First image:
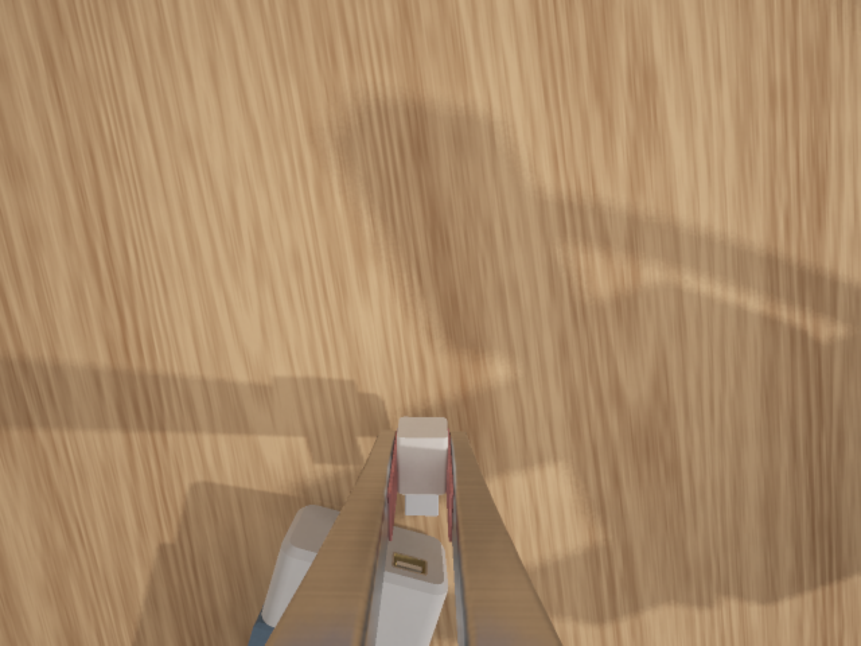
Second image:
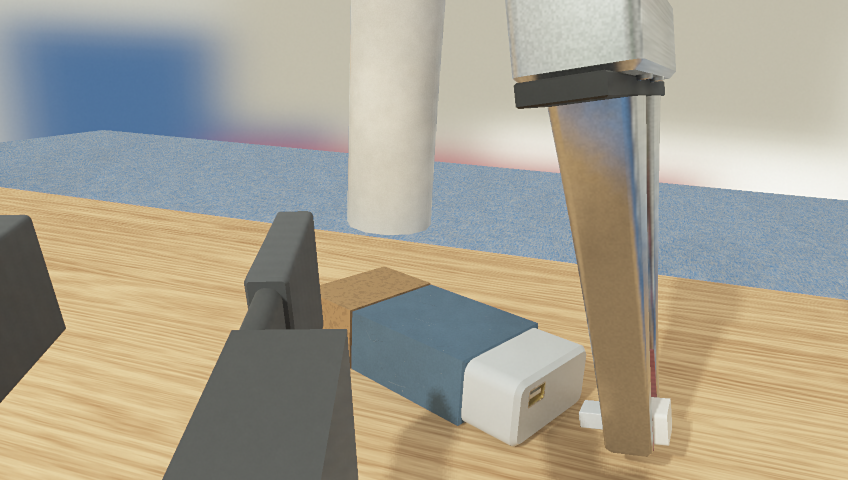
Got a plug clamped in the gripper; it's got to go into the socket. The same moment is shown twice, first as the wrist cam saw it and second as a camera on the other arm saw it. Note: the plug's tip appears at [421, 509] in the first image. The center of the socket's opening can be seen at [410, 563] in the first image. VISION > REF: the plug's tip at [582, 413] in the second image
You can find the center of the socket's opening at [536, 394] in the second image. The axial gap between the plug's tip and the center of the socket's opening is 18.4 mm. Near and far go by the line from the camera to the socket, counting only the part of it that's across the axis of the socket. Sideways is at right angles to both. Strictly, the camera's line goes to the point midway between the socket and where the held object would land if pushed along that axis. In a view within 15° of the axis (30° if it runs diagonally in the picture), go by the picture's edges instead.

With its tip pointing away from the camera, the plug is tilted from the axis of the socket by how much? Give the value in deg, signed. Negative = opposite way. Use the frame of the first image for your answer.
15

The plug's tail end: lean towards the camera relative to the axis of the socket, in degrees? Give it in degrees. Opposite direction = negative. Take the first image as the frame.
15

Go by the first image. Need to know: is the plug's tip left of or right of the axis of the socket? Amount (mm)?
left, 2 mm

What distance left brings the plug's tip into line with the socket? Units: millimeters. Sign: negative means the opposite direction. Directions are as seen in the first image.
-2
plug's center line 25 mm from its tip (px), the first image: [422, 440]
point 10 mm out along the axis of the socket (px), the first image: [419, 535]
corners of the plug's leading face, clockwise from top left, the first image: [406, 502], [438, 502], [438, 516], [404, 516]
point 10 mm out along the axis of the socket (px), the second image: [559, 404]
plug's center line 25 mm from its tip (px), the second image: [655, 420]
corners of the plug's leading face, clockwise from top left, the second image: [584, 399], [586, 414], [580, 427], [578, 411]
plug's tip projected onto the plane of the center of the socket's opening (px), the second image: [539, 393]
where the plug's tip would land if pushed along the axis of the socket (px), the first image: [404, 561]

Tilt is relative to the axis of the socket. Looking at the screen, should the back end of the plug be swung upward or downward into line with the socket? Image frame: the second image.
downward

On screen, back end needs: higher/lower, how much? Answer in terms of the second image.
Lower, 19°
